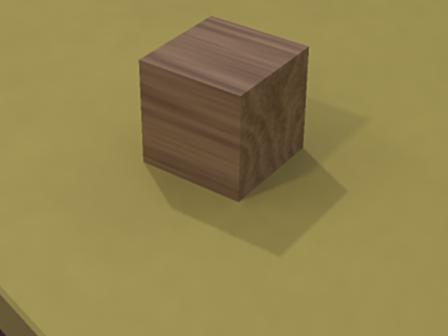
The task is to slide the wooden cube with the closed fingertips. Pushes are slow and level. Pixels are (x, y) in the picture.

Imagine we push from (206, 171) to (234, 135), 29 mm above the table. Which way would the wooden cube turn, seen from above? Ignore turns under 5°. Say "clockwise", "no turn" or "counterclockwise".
counterclockwise
